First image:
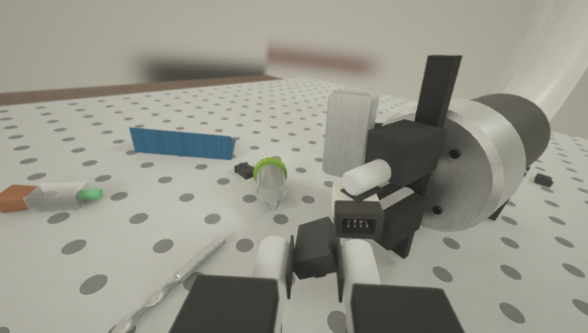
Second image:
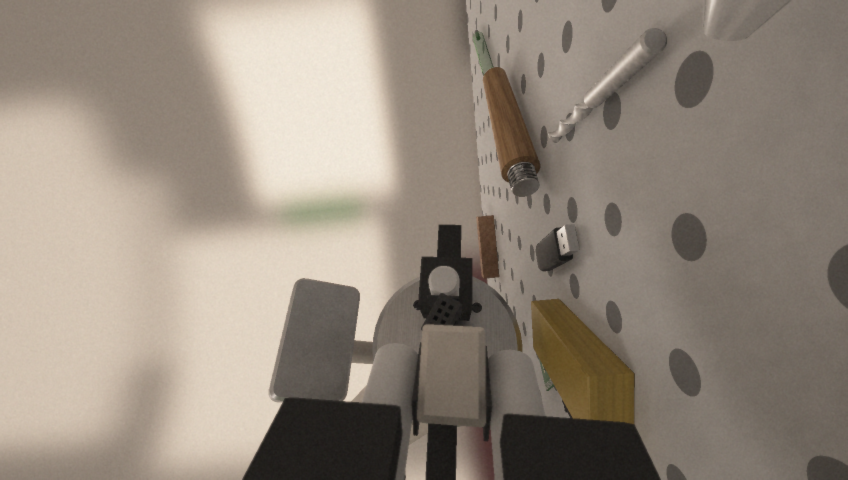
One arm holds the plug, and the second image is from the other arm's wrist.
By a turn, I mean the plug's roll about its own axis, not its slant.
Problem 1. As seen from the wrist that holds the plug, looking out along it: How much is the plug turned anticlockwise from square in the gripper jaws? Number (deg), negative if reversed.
27

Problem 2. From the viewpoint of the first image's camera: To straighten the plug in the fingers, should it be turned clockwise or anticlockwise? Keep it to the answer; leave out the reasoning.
Clockwise

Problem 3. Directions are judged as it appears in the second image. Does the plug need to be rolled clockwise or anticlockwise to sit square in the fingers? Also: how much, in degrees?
Anticlockwise, 27°

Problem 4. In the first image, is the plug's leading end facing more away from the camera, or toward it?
Away

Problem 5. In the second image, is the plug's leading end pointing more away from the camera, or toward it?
Toward

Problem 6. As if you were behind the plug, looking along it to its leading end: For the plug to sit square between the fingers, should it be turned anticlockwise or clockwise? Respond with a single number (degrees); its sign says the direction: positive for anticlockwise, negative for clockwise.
-27
